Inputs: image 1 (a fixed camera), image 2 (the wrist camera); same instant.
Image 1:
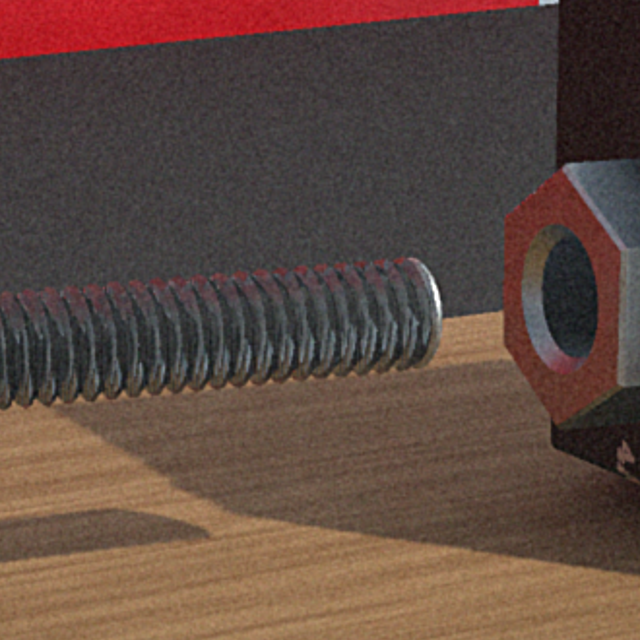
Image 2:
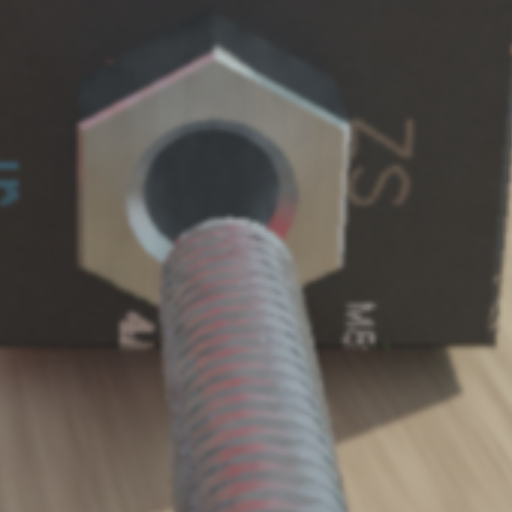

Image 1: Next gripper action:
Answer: It's lined up and straight, so push it straight in.
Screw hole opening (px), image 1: (559, 298)
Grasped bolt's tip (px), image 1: (417, 312)
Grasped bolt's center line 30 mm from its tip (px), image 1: (94, 342)
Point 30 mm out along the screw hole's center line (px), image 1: (248, 327)
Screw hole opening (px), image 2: (212, 199)
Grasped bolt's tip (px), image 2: (227, 278)
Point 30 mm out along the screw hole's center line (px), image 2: (238, 388)
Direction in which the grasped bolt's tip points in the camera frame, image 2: [0.00, -0.39, 0.92]
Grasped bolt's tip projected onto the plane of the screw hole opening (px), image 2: (216, 199)
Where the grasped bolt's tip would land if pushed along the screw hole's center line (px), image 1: (560, 299)
